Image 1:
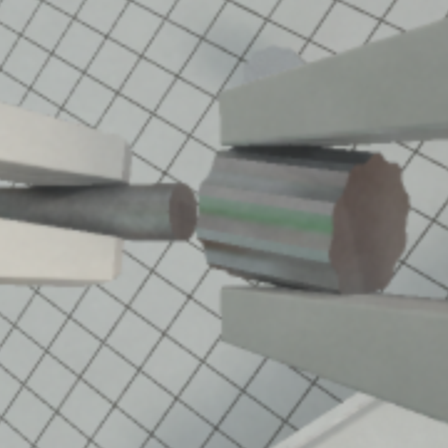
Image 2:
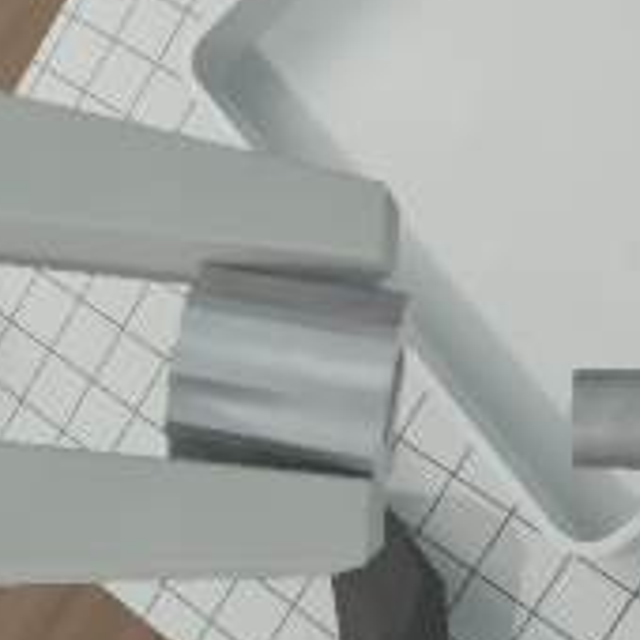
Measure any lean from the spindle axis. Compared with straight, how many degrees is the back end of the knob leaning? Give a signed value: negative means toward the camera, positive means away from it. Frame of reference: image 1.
-8°
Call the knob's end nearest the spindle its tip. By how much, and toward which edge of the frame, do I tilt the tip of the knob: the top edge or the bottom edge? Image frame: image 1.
8° toward the bottom edge
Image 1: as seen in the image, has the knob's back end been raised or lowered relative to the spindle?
it's been lowered.
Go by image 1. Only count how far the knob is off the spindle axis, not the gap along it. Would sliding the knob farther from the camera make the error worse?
No
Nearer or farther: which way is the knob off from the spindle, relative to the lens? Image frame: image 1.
Nearer
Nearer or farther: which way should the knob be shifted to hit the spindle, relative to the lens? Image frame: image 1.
Farther
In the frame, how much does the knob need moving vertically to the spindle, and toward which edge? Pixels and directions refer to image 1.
0.6 mm, toward the bottom edge
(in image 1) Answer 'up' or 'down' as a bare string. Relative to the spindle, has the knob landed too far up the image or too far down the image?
up
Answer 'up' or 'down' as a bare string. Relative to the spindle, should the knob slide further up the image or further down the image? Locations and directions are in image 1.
down
